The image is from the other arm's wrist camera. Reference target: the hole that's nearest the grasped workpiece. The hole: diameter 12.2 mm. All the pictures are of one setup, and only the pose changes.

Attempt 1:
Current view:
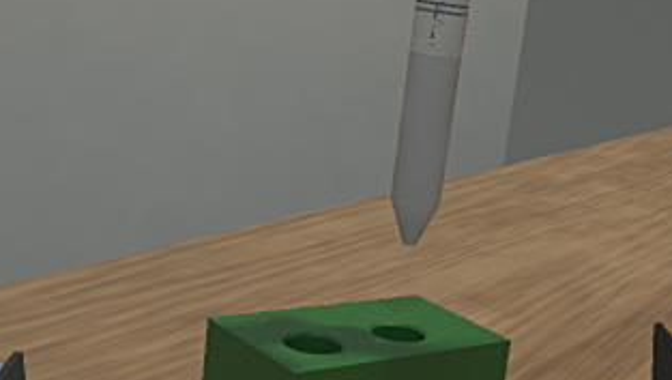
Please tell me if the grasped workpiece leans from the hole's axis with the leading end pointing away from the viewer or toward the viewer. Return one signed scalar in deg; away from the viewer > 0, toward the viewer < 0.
-1

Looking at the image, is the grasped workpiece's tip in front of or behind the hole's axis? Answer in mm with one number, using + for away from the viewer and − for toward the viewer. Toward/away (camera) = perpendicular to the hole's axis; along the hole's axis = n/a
-1.9
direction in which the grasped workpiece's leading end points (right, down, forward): [-0.14, 0.96, 0.24]

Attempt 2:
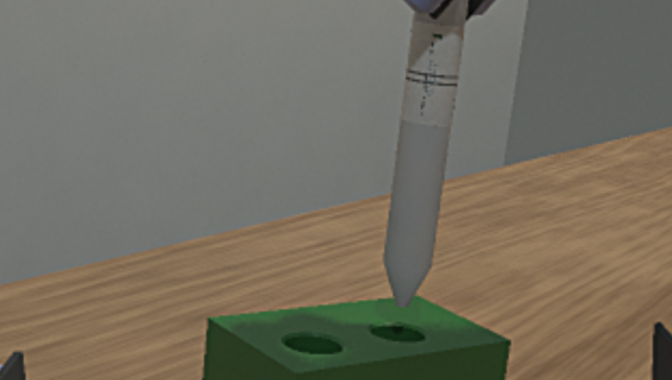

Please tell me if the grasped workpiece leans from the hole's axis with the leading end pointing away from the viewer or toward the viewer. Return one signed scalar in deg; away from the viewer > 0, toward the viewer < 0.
0

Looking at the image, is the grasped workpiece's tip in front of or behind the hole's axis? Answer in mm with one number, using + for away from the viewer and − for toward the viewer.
0.0
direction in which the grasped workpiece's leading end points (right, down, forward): [-0.13, 0.96, 0.25]

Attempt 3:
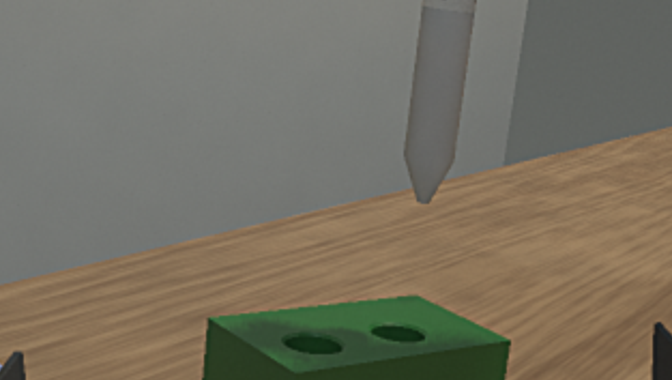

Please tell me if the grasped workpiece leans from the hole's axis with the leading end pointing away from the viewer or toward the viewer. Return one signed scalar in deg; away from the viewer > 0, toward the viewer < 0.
2

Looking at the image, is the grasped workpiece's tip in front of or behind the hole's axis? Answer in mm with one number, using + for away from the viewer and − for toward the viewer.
-1.7
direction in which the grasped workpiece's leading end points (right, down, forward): [-0.13, 0.95, 0.29]

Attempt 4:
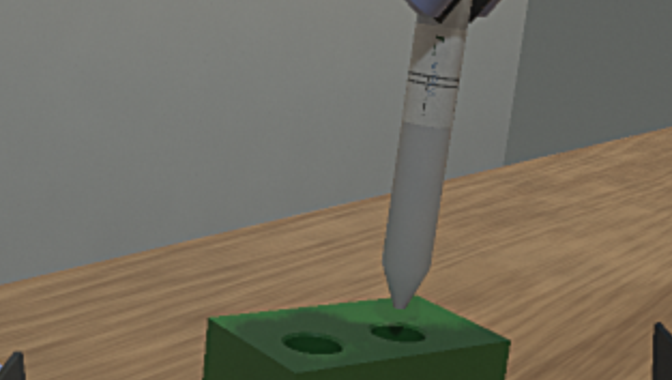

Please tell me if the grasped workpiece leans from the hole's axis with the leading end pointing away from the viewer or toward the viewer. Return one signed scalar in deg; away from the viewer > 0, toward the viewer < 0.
-2

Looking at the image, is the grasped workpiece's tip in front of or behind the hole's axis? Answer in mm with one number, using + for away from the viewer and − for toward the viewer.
0.0
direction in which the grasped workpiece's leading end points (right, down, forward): [-0.15, 0.96, 0.22]

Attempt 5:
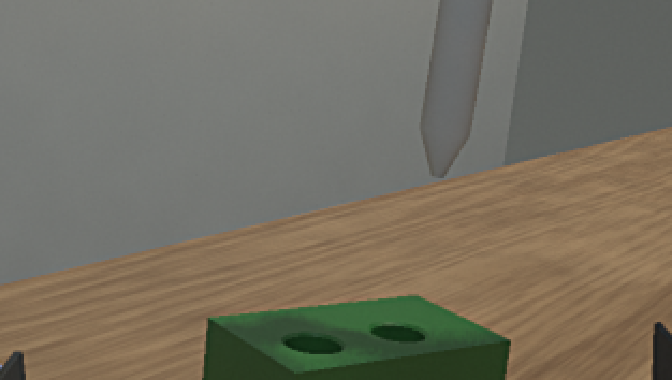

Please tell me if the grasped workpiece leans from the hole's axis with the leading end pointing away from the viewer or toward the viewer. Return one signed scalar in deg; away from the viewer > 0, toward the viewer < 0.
-3

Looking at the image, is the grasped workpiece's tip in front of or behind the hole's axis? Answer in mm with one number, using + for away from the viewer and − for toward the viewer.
-2.3
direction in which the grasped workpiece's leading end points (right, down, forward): [-0.16, 0.97, 0.20]

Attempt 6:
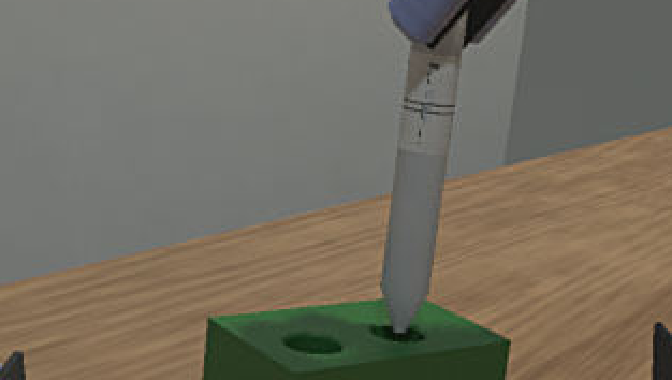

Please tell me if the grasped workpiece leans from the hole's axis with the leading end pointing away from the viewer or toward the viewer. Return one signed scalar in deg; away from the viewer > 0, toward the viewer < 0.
0

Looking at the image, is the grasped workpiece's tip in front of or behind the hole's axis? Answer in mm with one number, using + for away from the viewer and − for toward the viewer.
0.1
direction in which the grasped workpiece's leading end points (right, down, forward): [-0.13, 0.96, 0.25]

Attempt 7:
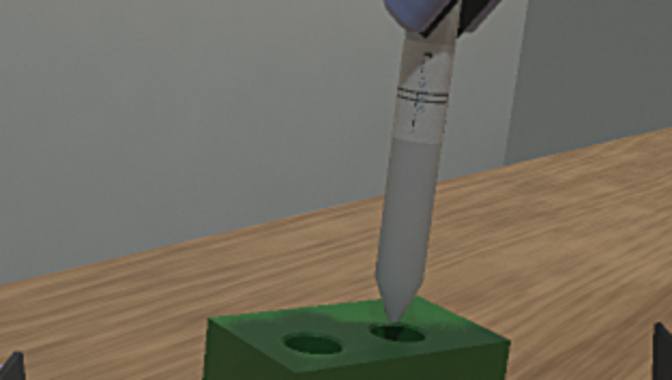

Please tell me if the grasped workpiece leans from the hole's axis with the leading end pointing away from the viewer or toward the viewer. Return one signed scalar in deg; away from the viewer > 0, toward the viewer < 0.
0

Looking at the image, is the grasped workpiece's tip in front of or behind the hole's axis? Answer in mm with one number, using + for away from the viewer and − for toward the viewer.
0.8
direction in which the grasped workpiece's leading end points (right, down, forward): [-0.13, 0.96, 0.25]

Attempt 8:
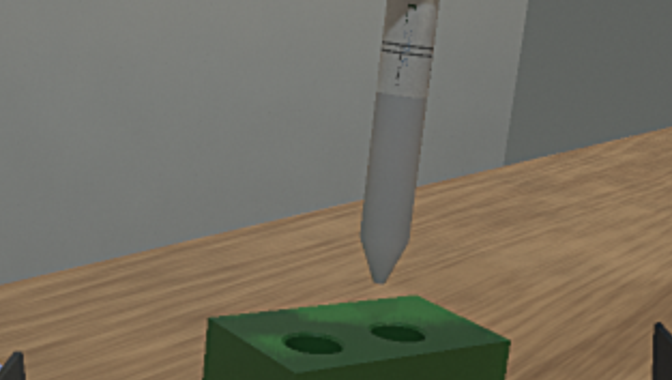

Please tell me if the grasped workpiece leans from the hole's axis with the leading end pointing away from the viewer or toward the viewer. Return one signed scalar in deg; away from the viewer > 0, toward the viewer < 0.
-3

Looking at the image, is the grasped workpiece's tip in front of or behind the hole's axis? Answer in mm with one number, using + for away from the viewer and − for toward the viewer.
-1.5
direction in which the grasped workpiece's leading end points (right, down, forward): [-0.13, 0.97, 0.20]
